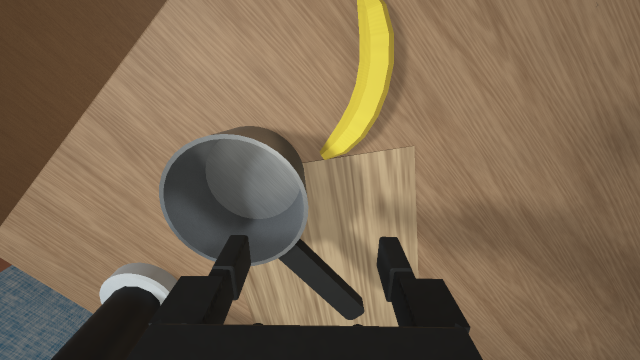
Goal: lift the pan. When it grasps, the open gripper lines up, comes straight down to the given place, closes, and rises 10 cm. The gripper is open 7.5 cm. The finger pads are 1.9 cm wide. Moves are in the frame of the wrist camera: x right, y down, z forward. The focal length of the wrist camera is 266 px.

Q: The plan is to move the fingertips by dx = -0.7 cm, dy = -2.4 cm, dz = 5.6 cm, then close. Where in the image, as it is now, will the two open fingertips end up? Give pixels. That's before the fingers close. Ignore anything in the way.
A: (260, 202) and (354, 203)

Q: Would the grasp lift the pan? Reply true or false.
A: false

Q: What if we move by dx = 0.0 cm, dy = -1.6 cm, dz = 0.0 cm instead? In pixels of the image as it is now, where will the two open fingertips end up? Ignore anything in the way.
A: (250, 222) and (378, 223)

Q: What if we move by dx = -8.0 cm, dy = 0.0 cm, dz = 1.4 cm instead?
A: (129, 244) and (246, 246)
